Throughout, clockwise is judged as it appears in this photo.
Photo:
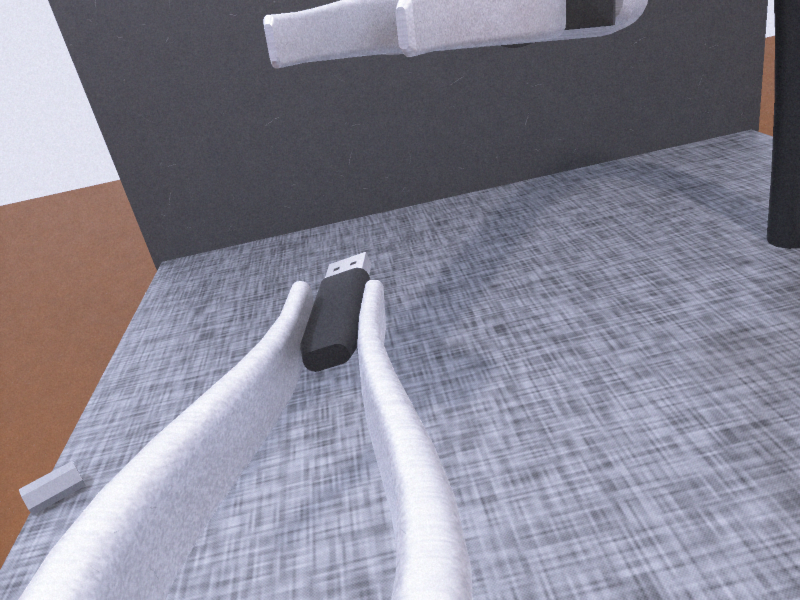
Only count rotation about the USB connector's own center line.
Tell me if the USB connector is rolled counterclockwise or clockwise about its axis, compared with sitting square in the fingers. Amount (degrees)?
Counterclockwise, 19°
